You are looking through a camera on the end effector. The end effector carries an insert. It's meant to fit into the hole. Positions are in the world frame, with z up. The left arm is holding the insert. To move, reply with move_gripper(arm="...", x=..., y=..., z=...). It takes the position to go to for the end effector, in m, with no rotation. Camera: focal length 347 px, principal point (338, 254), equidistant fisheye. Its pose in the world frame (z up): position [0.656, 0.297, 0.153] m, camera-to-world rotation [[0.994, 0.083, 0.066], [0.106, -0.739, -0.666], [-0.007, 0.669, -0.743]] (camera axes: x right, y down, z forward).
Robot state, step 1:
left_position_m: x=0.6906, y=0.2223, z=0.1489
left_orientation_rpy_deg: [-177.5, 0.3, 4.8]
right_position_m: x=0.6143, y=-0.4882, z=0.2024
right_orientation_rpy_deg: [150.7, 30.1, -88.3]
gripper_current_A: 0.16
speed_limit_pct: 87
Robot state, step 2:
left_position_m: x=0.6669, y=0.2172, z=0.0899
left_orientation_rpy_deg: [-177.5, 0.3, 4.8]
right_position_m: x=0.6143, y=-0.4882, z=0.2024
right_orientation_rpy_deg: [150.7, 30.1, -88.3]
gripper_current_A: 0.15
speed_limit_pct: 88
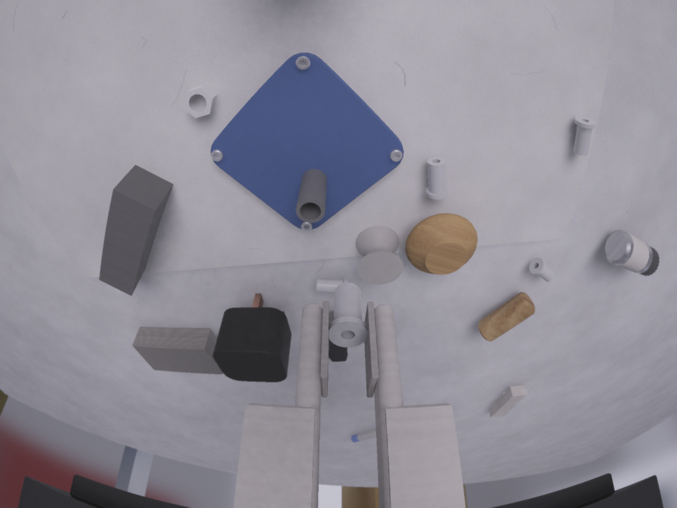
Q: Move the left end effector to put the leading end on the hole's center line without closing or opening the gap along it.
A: move_gripper(arm="left", x=0.6521, y=0.2165, z=0.0899)
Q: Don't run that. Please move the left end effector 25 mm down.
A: move_gripper(arm="left", x=0.6669, y=0.2172, z=0.0649)
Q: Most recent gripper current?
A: 0.15 A
